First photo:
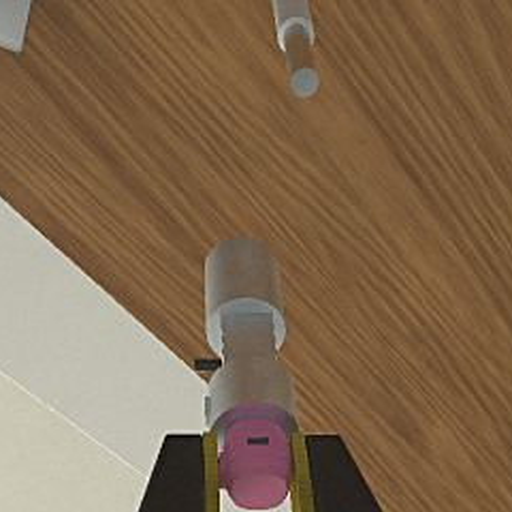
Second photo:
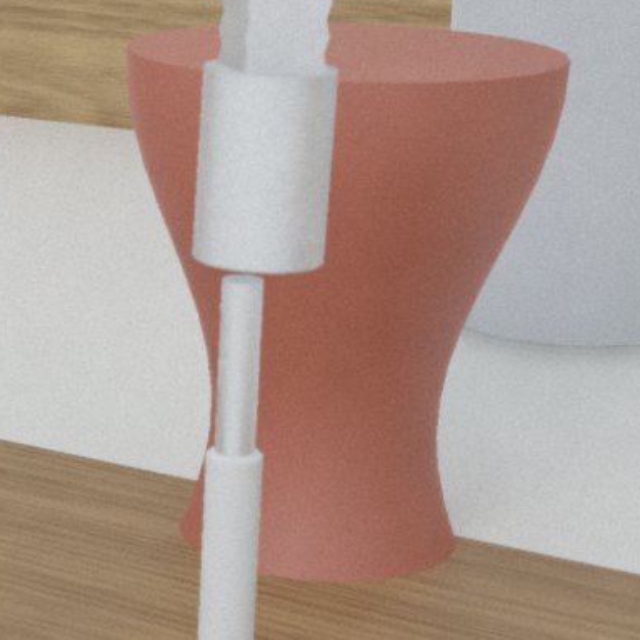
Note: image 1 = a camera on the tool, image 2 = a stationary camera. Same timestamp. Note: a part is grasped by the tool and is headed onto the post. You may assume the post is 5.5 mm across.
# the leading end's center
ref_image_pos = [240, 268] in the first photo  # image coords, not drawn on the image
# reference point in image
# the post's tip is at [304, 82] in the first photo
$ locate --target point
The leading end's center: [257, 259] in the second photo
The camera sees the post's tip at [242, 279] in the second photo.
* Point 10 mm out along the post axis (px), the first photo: [308, 104]
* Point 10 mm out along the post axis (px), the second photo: [246, 206]
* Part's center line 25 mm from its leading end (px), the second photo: [272, 46]
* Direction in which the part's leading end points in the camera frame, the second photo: [-0.03, 0.96, 0.29]
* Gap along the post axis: 10.9 mm
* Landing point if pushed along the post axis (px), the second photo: [253, 349]
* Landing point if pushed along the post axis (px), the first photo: [239, 242]

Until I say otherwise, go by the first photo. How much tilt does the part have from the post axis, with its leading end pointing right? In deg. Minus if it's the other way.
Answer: -1

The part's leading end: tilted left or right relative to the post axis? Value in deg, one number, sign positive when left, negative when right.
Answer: 1

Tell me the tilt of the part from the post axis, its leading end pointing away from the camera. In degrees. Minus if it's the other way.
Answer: 0

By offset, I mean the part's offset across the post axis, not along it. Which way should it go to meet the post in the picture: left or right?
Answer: Right

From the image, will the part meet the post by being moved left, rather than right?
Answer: No

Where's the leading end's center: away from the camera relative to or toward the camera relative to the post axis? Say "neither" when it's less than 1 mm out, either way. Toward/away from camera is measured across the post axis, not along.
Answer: Away

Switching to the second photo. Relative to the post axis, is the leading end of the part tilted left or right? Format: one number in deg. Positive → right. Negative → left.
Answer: -1

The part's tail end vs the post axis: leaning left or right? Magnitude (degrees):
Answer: Right, 1°

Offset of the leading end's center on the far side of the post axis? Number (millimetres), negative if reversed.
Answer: -35.7

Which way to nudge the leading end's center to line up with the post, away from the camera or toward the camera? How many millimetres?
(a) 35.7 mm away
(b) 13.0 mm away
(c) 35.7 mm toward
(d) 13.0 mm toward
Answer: a
